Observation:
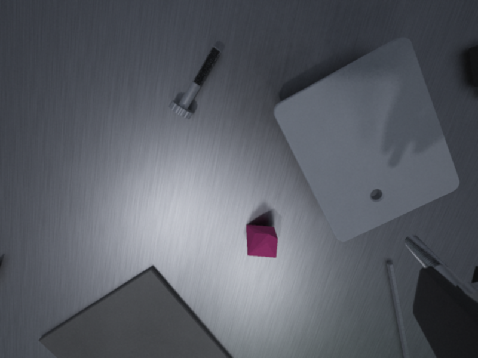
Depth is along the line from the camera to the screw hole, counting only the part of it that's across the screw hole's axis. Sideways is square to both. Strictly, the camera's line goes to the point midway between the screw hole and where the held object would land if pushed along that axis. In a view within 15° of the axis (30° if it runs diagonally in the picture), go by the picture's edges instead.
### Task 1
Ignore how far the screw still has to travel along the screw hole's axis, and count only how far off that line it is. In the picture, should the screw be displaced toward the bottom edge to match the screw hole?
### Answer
No
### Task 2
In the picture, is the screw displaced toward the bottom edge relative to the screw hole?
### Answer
Yes
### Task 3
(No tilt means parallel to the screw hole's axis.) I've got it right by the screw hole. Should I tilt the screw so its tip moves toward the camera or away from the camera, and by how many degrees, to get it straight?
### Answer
Tip toward the camera, 7°
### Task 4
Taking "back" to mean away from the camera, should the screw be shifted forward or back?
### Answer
back
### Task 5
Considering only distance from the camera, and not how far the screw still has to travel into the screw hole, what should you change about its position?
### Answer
Move it farther from the camera
